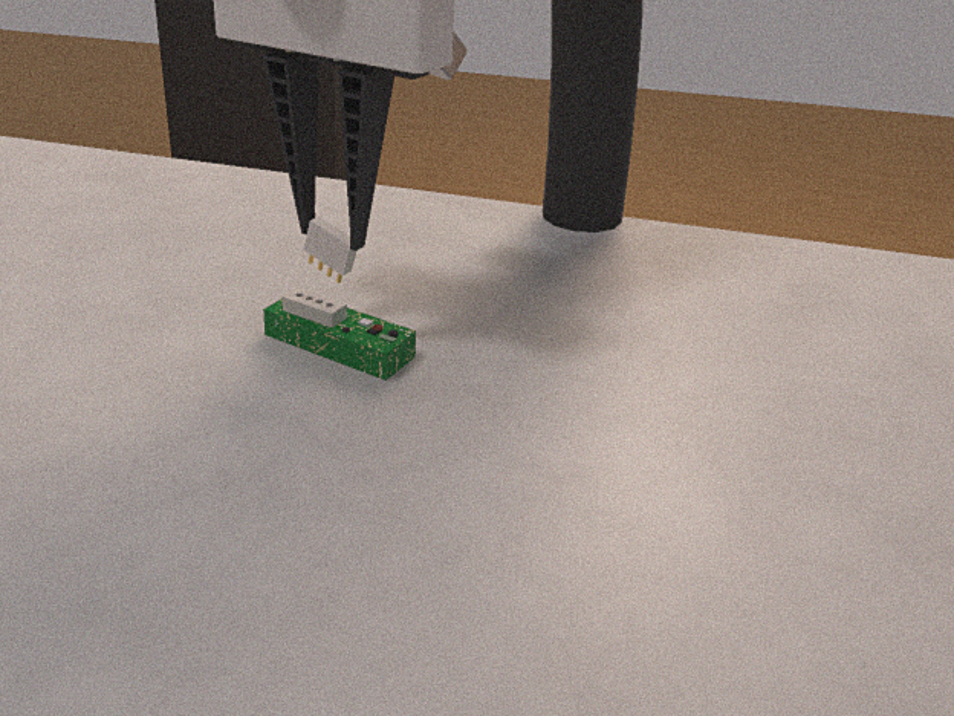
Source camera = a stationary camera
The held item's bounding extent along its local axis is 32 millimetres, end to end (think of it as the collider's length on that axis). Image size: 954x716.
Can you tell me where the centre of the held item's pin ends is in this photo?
[324, 272]
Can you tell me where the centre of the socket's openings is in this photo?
[314, 299]
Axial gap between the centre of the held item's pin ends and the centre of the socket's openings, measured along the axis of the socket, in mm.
16 mm
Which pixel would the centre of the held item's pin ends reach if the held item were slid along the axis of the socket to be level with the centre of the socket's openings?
[324, 293]
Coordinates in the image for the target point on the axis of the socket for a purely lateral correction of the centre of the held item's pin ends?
[313, 277]
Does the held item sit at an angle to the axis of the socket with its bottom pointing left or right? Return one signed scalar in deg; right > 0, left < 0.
-13
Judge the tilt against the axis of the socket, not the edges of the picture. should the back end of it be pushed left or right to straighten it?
left
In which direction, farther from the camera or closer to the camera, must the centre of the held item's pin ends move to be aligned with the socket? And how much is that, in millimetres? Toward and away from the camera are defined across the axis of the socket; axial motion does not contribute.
closer, 8 mm
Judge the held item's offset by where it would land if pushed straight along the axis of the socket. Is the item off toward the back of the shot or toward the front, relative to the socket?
Toward the back
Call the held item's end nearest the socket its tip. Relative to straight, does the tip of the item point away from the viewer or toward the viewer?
away
